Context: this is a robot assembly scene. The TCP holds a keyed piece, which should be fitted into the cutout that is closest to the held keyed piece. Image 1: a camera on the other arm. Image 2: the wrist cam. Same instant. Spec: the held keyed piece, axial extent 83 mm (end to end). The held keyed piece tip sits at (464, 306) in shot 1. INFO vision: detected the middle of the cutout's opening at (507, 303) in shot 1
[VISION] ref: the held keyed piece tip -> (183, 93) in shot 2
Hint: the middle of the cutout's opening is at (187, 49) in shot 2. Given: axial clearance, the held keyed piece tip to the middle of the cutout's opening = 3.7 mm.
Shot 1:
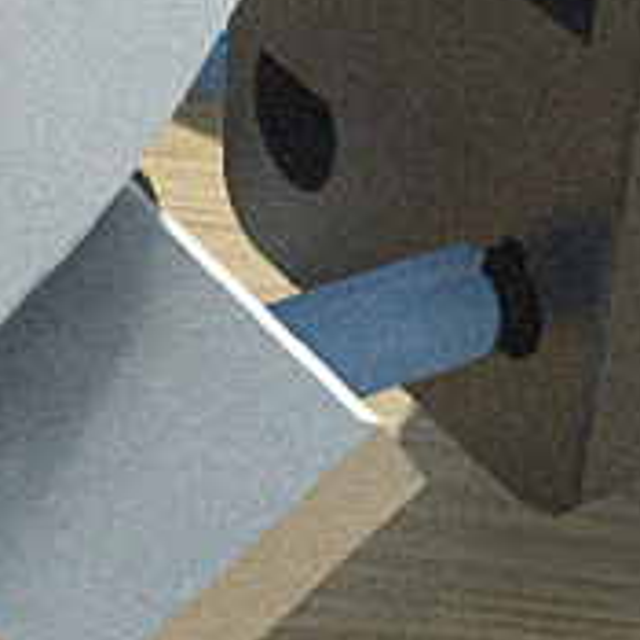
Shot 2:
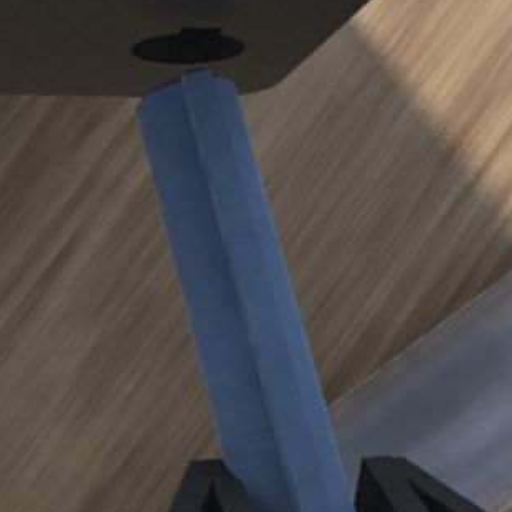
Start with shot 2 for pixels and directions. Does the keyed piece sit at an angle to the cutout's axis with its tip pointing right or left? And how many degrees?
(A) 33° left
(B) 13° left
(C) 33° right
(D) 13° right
B
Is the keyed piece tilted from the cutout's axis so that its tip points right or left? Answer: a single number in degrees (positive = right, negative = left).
-13
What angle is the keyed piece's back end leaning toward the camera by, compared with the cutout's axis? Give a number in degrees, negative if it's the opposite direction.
7
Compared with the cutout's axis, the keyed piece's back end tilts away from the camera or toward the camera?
Toward
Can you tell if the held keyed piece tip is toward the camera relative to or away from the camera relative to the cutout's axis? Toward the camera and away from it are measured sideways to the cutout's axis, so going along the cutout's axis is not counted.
Toward
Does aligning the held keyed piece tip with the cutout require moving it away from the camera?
Yes
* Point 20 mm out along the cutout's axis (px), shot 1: (287, 375)
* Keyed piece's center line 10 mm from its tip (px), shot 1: (374, 337)
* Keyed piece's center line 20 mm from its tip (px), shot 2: (250, 342)
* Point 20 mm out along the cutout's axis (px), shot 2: (193, 302)
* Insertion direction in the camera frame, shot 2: [-0.01, -0.98, 0.19]
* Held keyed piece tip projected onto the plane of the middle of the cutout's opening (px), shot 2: (182, 47)
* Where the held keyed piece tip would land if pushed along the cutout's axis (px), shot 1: (504, 294)
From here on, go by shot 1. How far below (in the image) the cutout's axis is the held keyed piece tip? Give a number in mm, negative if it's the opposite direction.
-0.8
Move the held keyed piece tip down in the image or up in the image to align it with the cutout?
Down
